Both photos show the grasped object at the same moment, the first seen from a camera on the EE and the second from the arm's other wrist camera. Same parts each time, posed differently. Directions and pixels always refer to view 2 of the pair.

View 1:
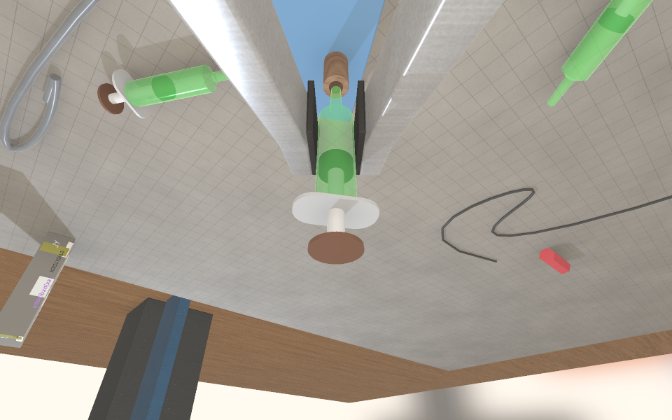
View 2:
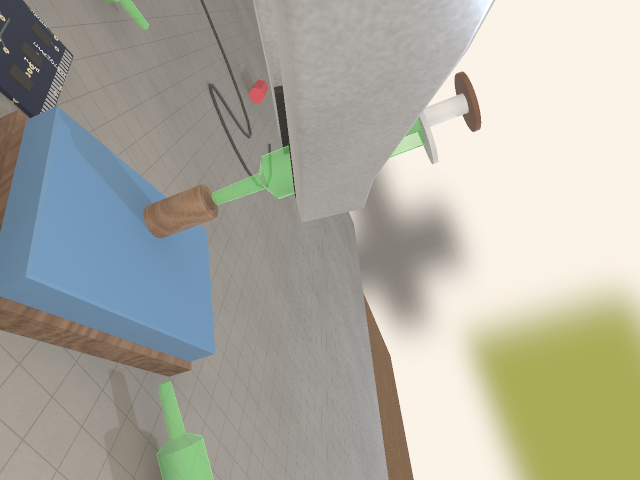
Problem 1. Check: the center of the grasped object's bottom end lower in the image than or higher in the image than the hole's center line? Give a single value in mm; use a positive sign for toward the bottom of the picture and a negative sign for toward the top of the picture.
0

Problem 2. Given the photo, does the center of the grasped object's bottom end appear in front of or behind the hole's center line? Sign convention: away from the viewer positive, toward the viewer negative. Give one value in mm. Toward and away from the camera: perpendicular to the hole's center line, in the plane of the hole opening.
0

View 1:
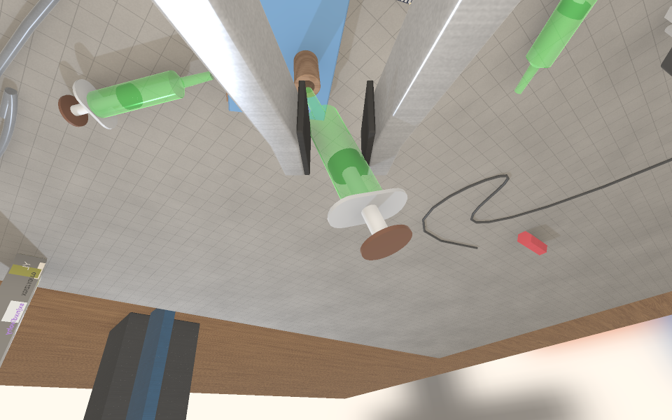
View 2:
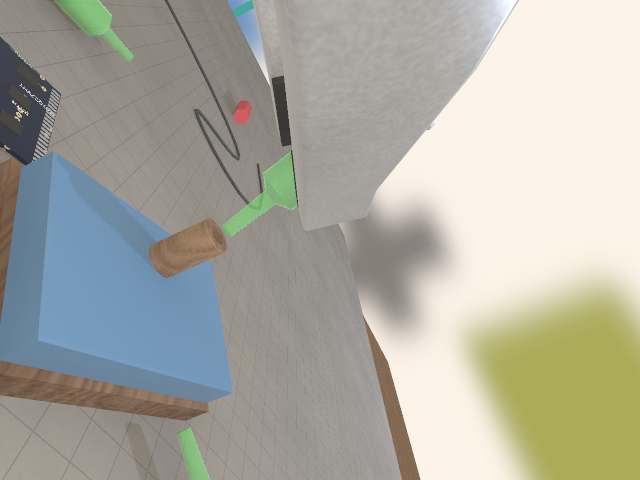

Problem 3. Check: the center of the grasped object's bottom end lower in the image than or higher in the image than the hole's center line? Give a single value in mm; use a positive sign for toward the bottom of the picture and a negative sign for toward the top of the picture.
0

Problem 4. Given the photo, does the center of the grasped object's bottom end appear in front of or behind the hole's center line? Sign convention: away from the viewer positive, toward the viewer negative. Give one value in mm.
0

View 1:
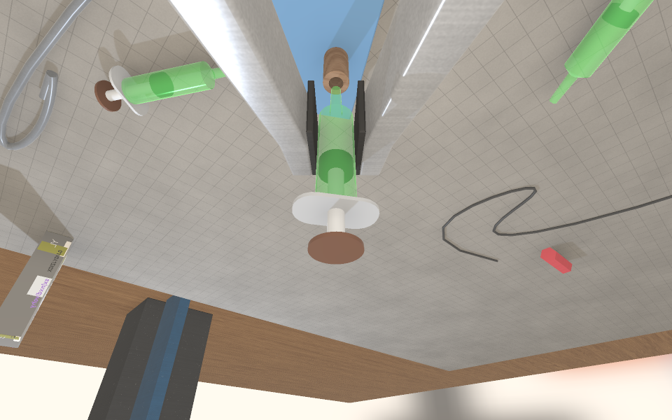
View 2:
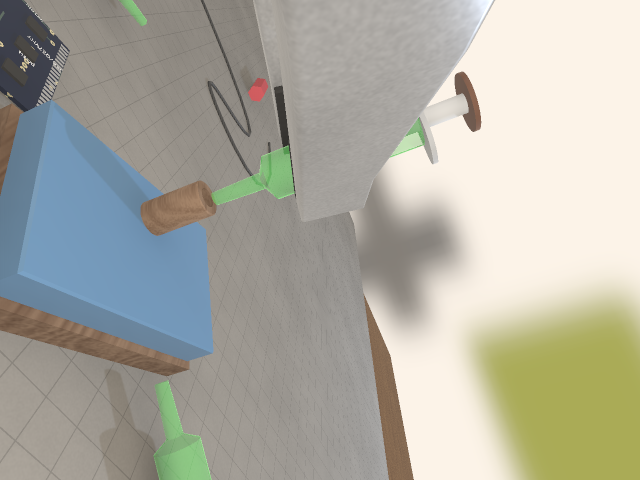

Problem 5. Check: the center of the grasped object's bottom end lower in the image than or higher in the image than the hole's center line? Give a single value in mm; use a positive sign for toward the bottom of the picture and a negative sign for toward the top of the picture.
1

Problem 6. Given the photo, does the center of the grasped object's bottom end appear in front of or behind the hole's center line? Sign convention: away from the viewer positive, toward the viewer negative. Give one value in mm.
2
